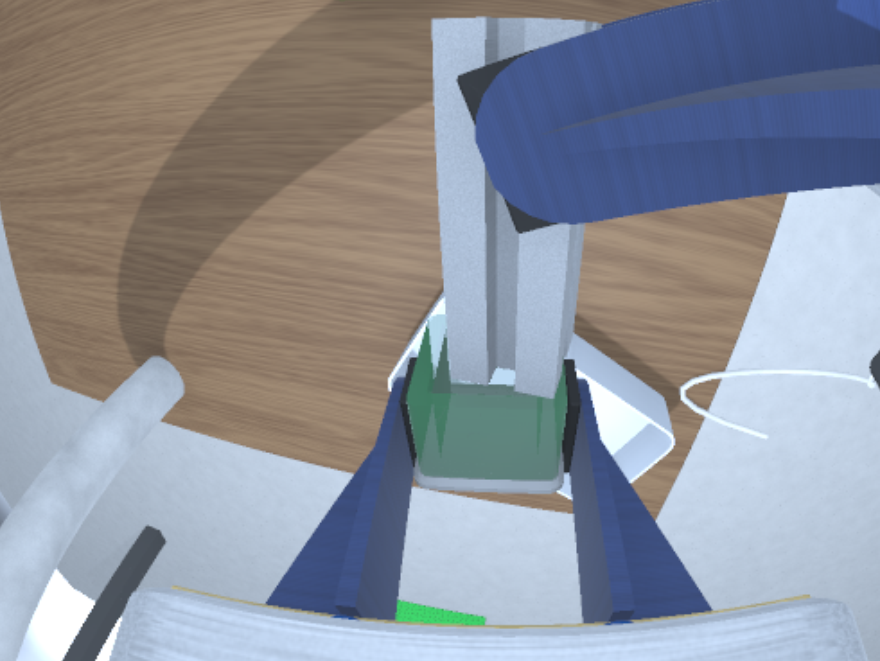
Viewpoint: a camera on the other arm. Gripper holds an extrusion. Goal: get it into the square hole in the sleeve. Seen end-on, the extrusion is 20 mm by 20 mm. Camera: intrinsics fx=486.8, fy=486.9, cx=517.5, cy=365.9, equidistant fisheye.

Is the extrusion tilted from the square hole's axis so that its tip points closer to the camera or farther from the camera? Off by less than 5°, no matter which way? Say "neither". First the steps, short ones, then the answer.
If it were straight, the extrusion would be seen about 52° from end-on
It's seen about 51° from end-on
Its back end leans 52 - 51 = 1° closer to the camera, so its tip points farther from the camera
Answer: neither
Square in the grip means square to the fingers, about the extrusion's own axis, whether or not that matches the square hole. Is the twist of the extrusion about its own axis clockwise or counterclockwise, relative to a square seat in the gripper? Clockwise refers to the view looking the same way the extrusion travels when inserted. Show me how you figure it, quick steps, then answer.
Across its tip, its midline runs from (468, 347) to (564, 365)
Square in the fingers, that would run from (466, 351) to (564, 360)
So it's rolled about 9° clockwise
Answer: clockwise
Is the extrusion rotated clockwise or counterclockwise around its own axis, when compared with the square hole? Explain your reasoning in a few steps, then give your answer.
Across its tip, its midline runs from (468, 347) to (564, 365)
Matched to the square hole, that would run from (465, 354) to (564, 357)
So it's rolled about 14° clockwise
Answer: clockwise
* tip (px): (515, 355)
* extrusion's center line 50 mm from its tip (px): (522, 98)
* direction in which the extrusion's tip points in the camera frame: [-0.02, 0.76, 0.65]
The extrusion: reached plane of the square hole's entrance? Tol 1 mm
yes
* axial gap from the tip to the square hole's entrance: 0.3 mm
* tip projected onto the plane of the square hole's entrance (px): (515, 357)
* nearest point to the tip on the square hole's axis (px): (490, 355)
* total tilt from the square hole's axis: 1°
